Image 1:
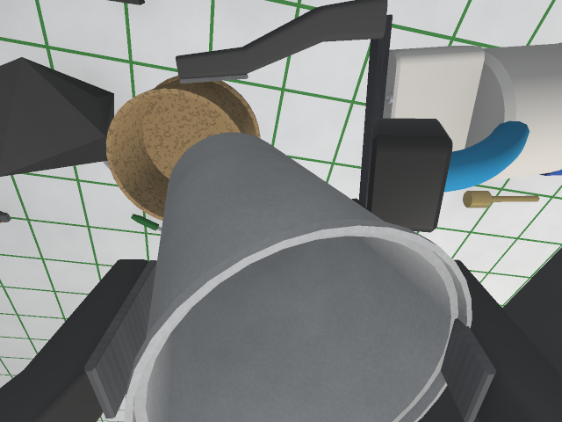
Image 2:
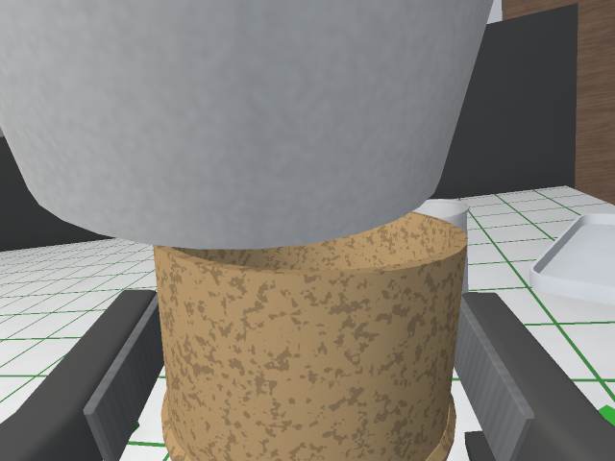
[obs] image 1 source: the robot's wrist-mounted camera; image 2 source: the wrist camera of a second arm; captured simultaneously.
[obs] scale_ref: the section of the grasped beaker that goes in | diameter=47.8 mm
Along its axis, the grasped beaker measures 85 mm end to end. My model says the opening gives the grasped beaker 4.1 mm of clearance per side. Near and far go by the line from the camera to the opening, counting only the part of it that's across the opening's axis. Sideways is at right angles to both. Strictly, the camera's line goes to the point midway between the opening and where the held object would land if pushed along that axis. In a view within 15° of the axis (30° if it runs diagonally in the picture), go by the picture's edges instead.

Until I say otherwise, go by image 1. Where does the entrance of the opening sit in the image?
(179, 163)
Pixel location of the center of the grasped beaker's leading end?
(233, 195)
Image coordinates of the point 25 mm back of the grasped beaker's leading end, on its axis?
(246, 223)
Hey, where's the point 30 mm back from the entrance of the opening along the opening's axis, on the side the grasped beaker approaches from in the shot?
(153, 194)
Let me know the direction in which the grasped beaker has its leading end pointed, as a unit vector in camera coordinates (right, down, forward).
[-0.29, -0.40, 0.87]
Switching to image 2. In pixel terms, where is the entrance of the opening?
(309, 224)
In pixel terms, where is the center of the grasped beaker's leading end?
(249, 145)
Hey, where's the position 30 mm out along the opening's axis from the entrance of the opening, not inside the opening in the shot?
(310, 66)
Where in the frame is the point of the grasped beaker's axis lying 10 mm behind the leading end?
(246, 61)
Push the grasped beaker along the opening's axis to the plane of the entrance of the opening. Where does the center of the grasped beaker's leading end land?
(253, 260)
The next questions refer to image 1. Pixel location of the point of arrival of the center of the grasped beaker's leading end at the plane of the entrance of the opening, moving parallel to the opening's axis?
(238, 179)
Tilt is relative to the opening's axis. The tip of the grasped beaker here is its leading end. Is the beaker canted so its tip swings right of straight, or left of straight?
Left
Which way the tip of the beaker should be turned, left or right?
It should be turned to the right.
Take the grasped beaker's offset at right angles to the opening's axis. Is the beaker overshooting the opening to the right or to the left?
right
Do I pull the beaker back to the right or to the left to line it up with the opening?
left
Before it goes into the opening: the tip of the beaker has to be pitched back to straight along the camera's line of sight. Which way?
Toward the lens
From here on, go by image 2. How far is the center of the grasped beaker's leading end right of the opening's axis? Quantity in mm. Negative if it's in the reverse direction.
-9.4
